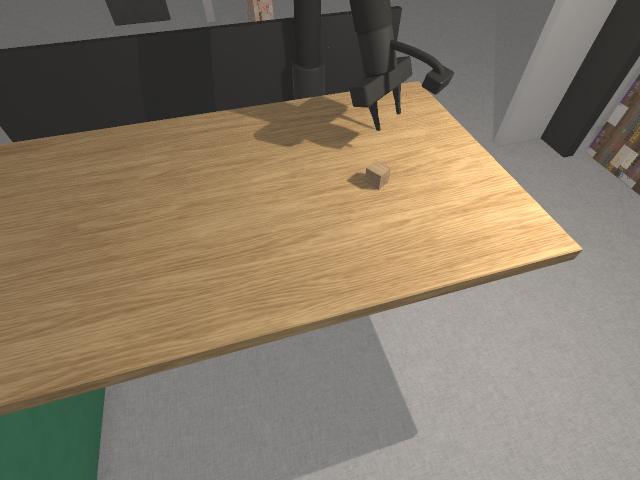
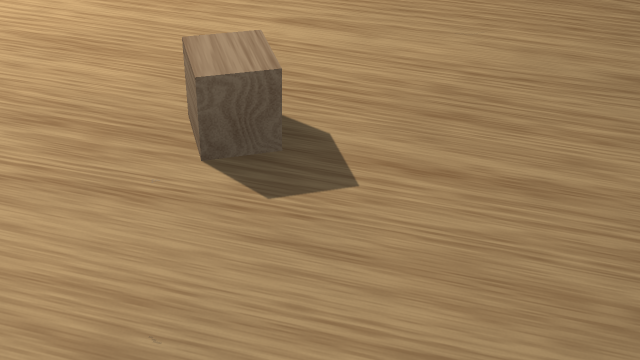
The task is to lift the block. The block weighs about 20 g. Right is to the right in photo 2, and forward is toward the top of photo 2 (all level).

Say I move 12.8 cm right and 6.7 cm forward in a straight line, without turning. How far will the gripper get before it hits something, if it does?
All the way
